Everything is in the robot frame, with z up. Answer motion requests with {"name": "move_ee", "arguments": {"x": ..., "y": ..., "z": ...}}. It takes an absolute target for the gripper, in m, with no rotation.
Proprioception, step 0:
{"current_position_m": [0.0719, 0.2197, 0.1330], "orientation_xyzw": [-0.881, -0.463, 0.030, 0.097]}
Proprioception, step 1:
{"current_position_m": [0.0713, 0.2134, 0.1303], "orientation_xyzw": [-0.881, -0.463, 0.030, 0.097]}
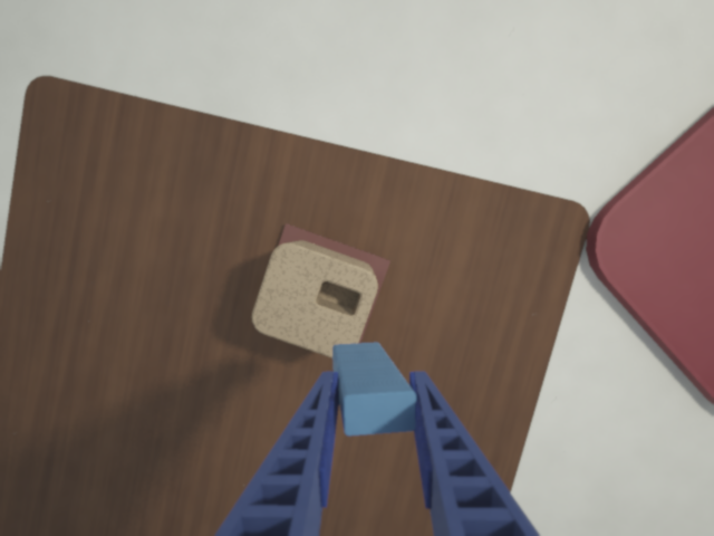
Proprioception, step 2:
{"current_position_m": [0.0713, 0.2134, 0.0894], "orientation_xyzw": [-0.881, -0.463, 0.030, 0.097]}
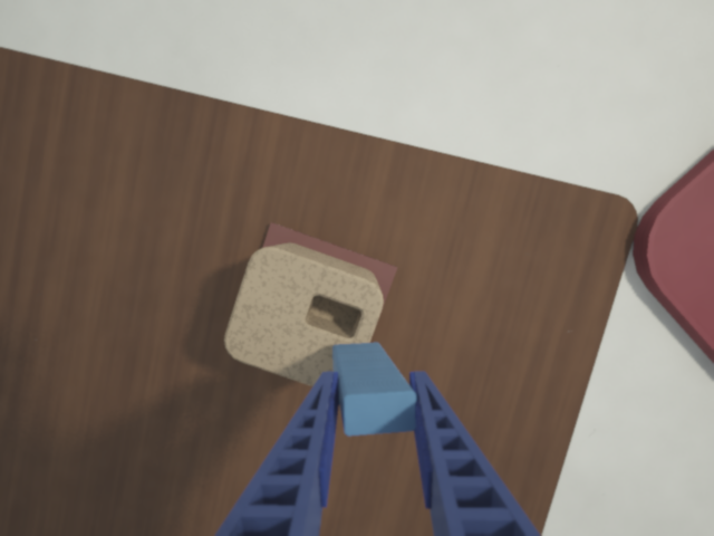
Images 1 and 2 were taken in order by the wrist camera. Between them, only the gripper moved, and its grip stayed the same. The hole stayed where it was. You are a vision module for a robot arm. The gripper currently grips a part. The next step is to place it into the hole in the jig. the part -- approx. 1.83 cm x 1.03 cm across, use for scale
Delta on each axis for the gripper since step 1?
[0.0000, 0.0000, -0.0409]

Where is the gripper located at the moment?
[0.0713, 0.2134, 0.0894]
